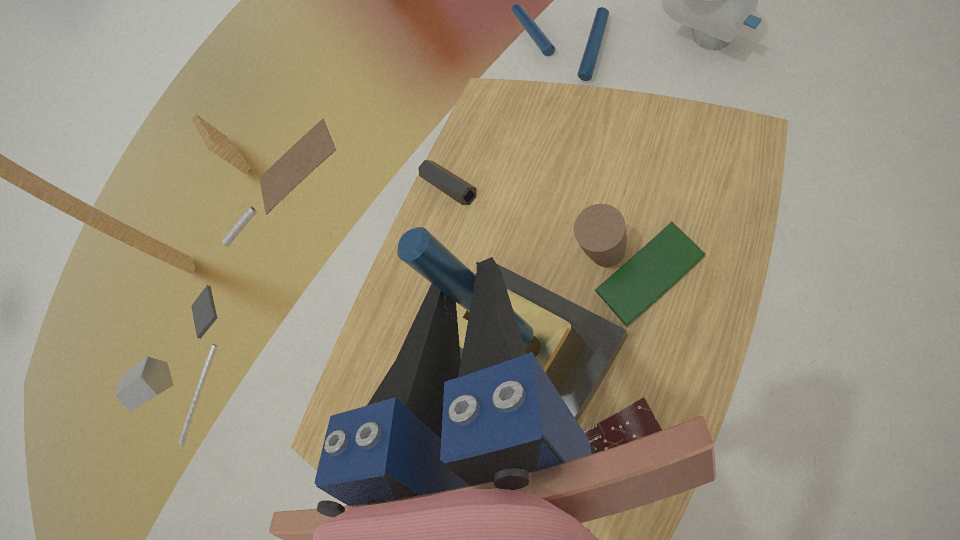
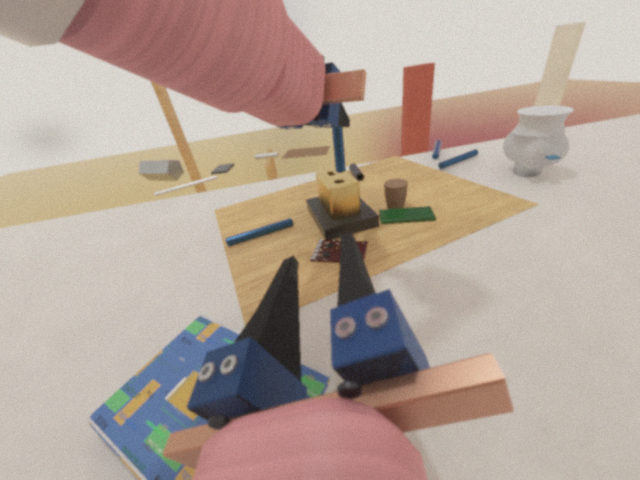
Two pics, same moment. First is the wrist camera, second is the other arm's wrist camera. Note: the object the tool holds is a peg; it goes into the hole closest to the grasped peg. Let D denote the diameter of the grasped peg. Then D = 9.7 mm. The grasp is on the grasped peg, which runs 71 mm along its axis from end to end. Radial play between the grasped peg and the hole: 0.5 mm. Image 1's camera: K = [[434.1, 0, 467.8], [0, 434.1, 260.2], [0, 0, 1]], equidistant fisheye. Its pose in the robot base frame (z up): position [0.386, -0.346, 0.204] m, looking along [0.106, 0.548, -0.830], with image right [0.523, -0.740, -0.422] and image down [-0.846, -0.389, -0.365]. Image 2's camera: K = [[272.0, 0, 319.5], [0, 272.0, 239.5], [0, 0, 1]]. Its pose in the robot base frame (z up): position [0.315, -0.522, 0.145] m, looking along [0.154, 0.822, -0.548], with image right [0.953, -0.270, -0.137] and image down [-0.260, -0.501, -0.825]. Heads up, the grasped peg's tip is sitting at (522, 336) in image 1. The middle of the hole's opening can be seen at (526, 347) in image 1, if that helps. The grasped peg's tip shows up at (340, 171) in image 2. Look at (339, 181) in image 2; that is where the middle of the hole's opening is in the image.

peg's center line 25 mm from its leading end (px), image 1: (493, 311)
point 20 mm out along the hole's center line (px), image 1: (509, 336)
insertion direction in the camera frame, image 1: [0.42, 0.37, 0.83]
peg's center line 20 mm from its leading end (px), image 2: (339, 149)
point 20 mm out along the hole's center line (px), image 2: (337, 160)
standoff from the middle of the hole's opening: 8.7 mm
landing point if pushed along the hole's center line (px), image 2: (341, 180)
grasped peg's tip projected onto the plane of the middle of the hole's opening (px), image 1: (529, 340)
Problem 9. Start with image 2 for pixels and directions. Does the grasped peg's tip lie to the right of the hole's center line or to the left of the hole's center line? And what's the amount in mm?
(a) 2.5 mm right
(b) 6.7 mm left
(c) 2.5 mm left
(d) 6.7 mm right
a
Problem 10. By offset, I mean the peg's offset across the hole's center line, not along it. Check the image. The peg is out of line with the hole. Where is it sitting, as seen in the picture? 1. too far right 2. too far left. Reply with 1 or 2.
1
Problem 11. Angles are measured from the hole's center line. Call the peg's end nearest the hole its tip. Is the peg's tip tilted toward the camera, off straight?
Yes.
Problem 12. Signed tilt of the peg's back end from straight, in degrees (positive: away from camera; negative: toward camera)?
+8°
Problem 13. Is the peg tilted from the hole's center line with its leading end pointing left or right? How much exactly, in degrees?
left, 1 deg
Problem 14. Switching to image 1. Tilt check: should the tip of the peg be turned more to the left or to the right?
left
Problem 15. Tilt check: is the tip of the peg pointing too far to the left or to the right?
right
